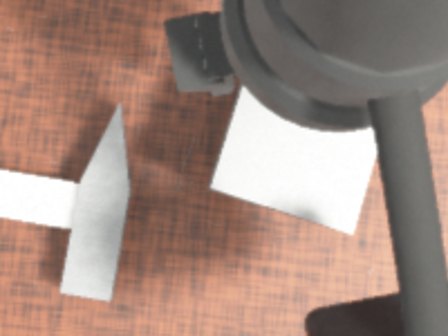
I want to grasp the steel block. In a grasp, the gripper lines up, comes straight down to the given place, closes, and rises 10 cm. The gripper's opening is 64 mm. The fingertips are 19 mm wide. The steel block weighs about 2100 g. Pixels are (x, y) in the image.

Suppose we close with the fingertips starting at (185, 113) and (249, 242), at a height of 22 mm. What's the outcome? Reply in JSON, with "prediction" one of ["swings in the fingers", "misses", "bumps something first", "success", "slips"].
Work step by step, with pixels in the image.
Way in: clear.
The fingers overlap it by 44 mm from their tips.
They meet a corner or a slope.
That's too steep for friction to hold.
Answer: {"prediction": "slips"}
